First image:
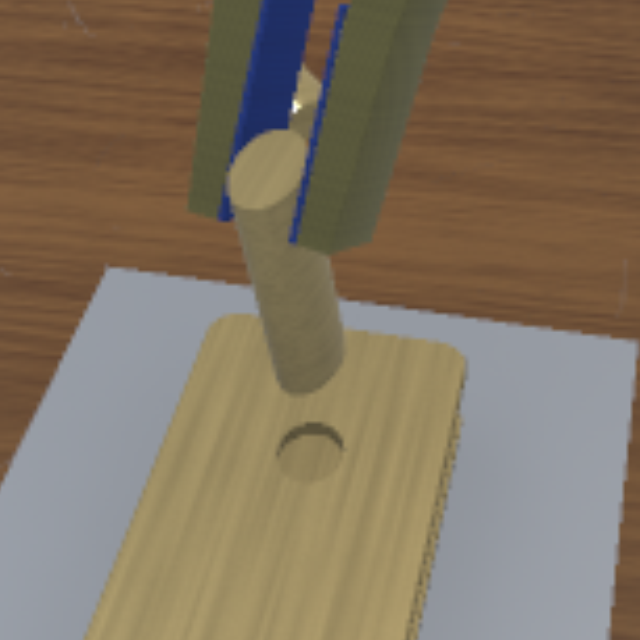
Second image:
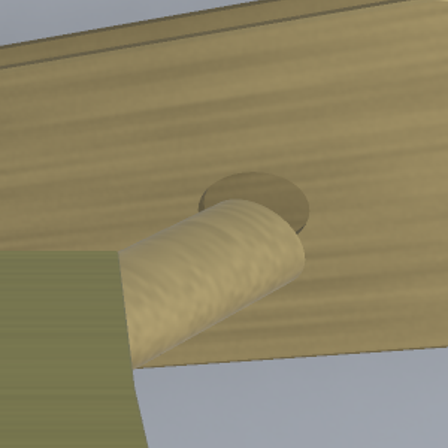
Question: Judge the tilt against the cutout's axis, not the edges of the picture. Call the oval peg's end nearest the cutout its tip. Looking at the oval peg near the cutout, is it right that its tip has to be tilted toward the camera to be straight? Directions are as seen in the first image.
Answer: Yes
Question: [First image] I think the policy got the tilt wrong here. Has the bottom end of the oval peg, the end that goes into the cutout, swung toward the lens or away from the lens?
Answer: away
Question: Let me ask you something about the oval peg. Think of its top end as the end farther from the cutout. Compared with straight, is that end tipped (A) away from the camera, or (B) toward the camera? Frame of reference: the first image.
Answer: B
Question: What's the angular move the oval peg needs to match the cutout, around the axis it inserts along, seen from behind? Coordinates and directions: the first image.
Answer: 17 degrees counterclockwise
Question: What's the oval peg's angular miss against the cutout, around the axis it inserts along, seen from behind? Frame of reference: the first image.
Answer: 17 degrees clockwise
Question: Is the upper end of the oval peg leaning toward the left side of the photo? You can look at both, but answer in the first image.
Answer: Yes
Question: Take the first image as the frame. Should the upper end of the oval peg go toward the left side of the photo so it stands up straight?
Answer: No
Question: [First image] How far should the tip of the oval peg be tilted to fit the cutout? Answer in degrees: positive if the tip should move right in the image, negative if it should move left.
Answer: -8°
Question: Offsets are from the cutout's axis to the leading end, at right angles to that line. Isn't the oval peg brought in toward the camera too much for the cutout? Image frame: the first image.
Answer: No
